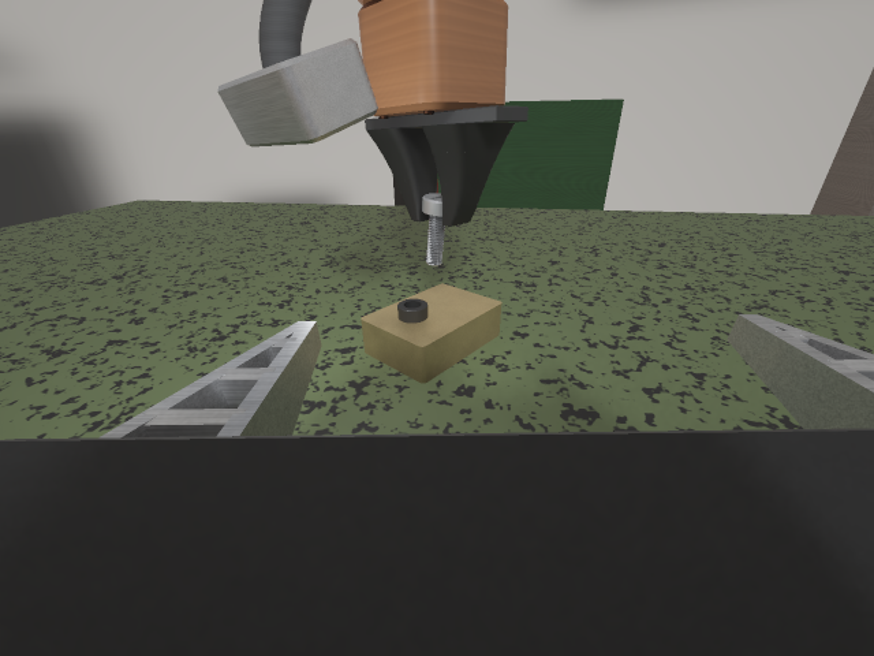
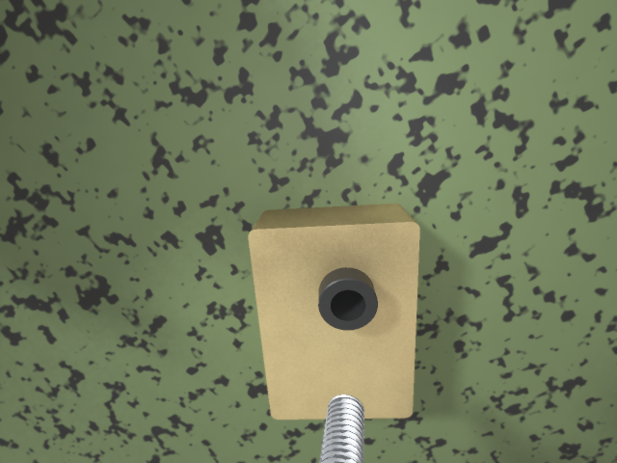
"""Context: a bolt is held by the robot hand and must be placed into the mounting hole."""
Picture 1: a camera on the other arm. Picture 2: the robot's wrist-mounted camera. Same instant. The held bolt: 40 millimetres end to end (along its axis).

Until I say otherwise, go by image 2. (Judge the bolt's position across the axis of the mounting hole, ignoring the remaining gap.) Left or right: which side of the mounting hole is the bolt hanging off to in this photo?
left
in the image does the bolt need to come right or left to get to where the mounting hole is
right
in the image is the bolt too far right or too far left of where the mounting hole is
too far left
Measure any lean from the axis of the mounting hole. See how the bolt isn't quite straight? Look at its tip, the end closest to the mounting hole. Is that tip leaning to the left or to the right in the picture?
Right
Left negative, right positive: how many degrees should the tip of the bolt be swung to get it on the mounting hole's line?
-7°
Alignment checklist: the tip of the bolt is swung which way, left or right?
right
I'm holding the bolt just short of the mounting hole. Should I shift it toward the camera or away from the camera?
I should shift it toward the camera.
